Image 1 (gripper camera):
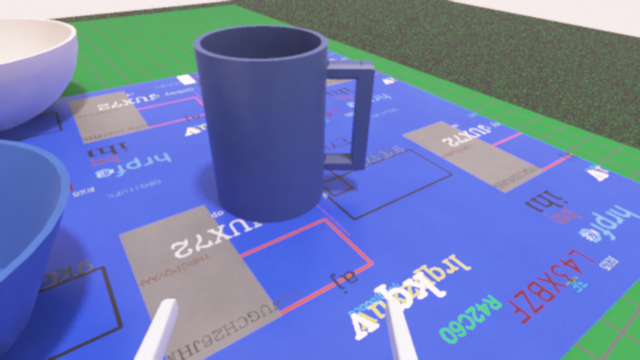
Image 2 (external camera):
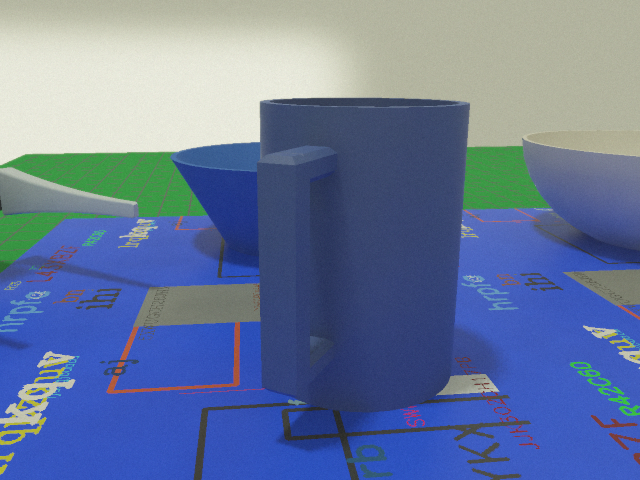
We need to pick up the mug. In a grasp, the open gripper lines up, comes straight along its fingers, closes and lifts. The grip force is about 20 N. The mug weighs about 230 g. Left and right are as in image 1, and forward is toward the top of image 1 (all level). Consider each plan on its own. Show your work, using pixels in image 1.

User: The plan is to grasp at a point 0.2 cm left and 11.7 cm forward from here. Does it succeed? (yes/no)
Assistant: Open fingertips: (232, 145) and (356, 146)
Their height above the table: 4.5 cm
Way in: a finger hits the mug at (228, 160).
Answer: no

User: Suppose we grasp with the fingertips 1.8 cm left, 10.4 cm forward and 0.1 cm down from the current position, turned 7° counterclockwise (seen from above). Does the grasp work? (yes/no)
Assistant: Open fingertips: (199, 161) and (329, 154)
Their height above the table: 4.3 cm
Way in: clear.
The fingers overlap it by 0.9 cm from their tips.
They meet a corner or a slope.
That's too steep for friction to hold.
Answer: no
